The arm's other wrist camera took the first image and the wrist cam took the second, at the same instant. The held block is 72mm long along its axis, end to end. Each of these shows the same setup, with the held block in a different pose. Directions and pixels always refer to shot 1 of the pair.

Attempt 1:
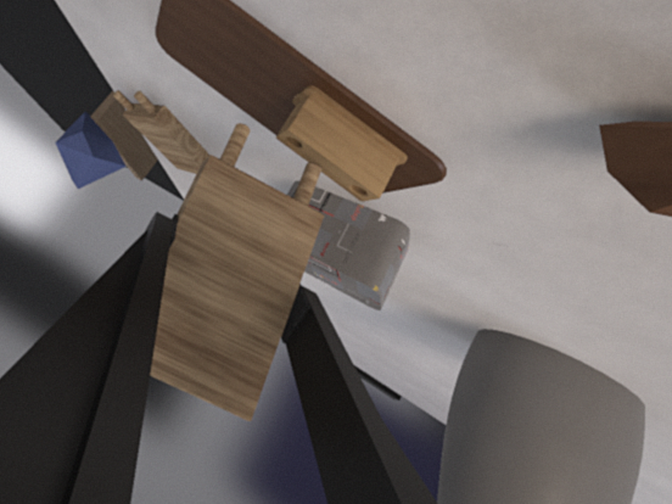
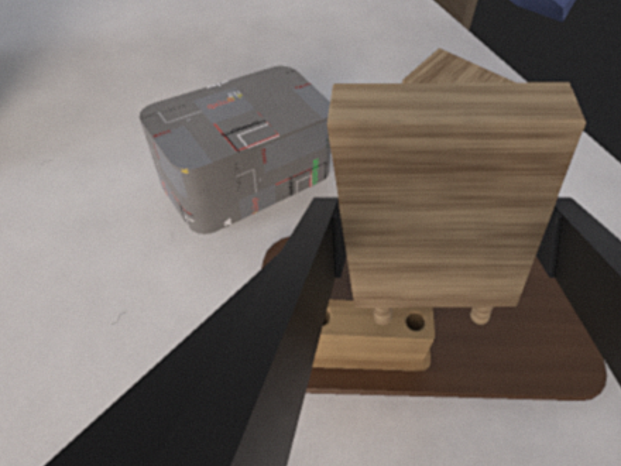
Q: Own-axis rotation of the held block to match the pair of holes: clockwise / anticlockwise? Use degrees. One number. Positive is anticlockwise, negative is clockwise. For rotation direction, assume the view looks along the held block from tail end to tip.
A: 1
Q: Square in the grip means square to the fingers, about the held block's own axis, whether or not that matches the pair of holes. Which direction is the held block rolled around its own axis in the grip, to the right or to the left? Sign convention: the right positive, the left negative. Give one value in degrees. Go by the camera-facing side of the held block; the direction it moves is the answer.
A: -1
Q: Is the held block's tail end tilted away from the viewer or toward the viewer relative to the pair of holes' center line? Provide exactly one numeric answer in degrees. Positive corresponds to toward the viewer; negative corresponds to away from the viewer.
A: -2

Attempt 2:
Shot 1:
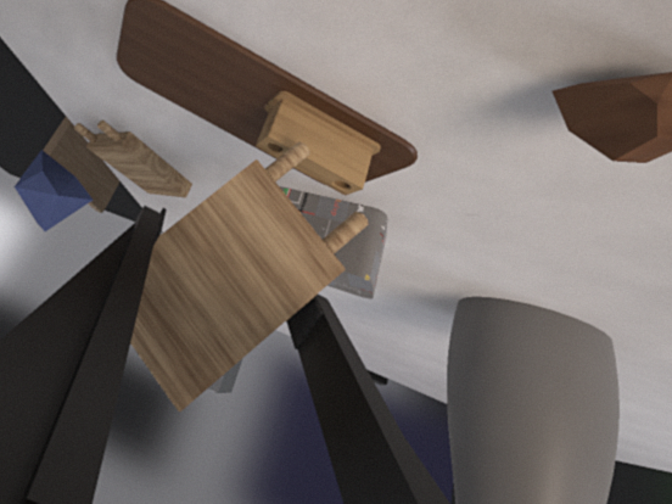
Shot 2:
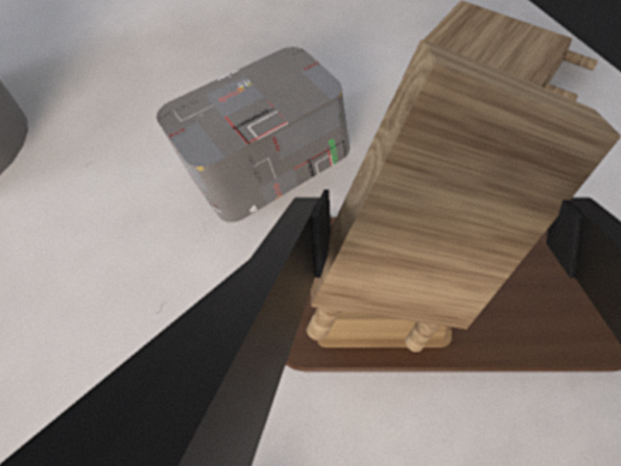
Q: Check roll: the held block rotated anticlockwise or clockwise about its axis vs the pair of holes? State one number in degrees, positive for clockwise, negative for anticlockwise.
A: -6
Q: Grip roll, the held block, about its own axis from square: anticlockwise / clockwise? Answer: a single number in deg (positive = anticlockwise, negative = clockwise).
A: 11
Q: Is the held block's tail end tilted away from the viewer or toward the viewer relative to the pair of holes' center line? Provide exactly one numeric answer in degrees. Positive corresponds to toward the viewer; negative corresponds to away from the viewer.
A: -7

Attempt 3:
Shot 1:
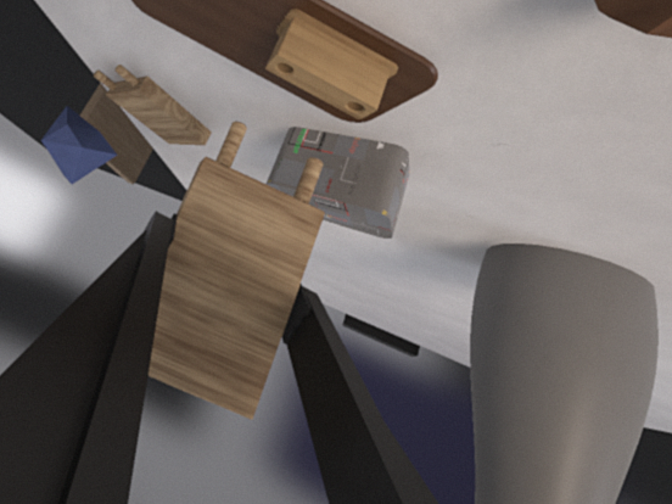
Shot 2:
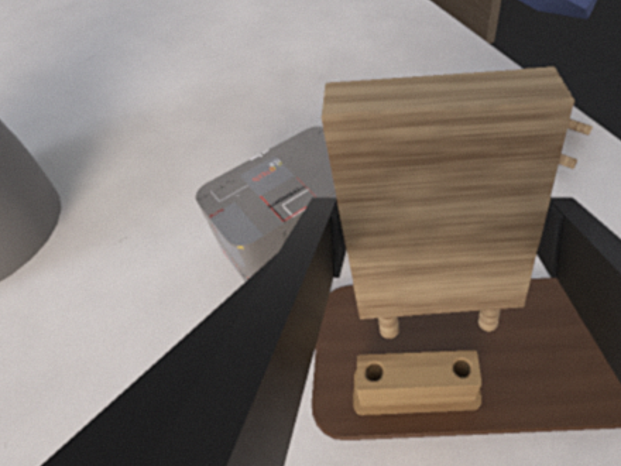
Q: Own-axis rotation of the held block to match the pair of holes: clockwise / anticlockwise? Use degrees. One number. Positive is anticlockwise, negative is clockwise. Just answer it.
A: -1
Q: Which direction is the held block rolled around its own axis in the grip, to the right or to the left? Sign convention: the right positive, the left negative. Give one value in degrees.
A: -3
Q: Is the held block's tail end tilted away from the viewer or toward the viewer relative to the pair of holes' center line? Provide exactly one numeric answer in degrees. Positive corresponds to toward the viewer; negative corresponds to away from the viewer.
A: -6

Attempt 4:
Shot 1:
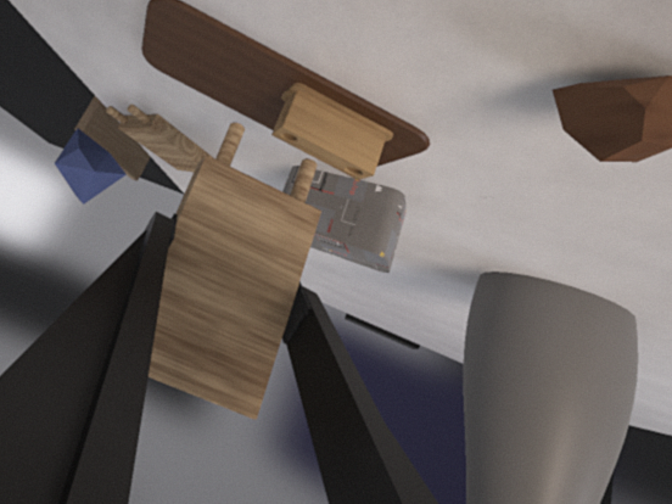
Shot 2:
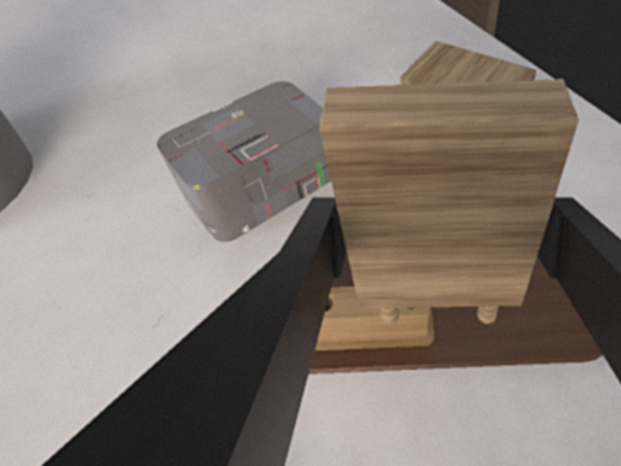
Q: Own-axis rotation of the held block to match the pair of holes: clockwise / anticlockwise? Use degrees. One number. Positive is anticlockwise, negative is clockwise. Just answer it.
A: 2
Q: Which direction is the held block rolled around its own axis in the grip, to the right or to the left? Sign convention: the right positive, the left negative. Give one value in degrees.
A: 0
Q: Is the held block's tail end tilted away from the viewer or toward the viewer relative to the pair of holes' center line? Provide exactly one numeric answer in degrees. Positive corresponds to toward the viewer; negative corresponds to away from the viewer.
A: -1

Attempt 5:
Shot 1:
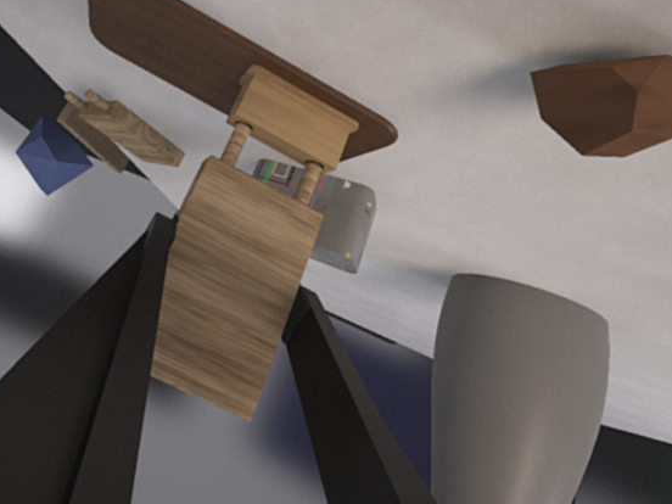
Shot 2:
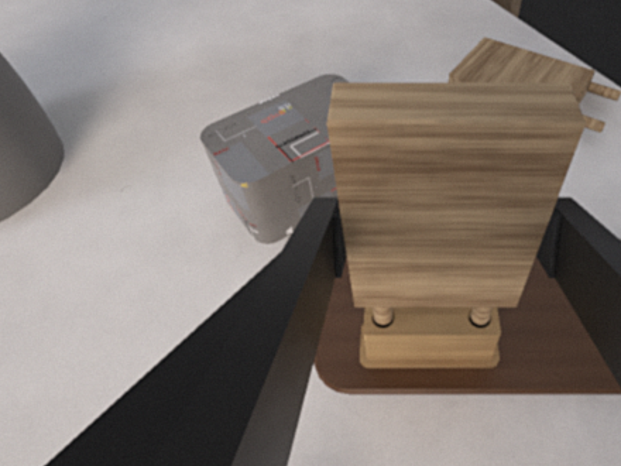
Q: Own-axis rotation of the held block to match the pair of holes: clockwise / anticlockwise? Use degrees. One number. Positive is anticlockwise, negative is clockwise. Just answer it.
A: 0
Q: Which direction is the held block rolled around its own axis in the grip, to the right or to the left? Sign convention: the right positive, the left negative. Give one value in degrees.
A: 0
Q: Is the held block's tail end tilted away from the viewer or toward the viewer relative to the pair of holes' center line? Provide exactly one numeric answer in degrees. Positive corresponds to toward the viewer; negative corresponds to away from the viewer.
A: 0

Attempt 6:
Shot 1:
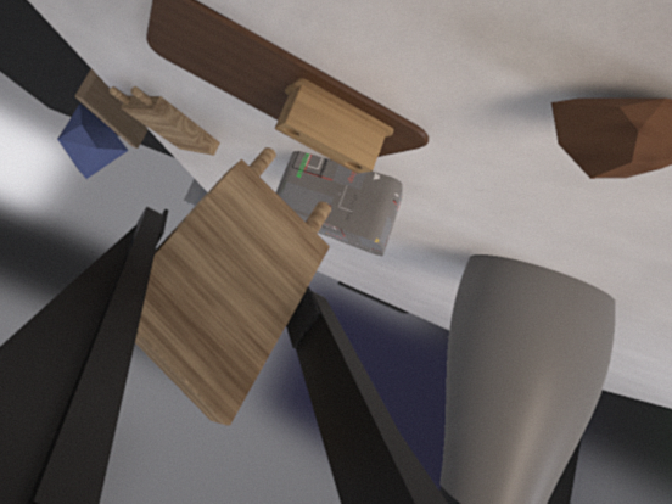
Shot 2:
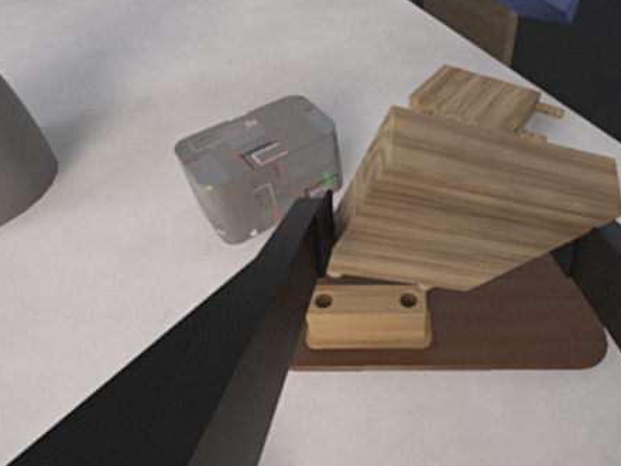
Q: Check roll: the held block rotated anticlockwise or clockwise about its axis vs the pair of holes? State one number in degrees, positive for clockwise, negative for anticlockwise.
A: 0
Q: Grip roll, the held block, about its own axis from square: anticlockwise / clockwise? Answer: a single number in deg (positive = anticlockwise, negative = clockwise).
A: -3
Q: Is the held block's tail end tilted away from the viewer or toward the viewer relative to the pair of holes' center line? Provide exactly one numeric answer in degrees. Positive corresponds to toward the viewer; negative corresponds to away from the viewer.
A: 27
